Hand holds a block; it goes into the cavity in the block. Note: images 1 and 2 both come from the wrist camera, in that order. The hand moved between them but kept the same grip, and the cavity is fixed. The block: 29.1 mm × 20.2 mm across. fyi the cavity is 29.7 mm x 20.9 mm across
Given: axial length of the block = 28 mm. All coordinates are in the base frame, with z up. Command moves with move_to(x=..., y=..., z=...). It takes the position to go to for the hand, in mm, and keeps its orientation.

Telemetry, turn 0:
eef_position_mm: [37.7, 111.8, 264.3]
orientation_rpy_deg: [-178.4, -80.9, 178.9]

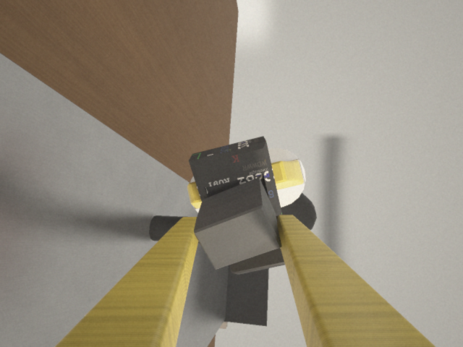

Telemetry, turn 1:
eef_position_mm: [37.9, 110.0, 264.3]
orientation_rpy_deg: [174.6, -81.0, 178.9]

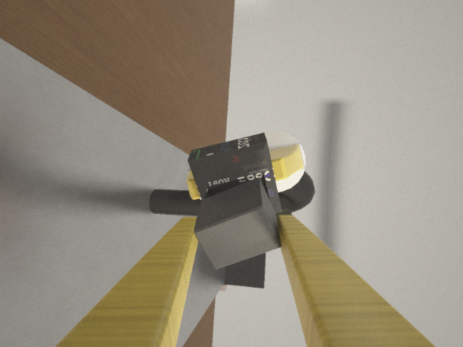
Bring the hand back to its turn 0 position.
move_to(x=37.7, y=111.8, z=264.3)
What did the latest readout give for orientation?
[174.6, -81.0, 178.9]
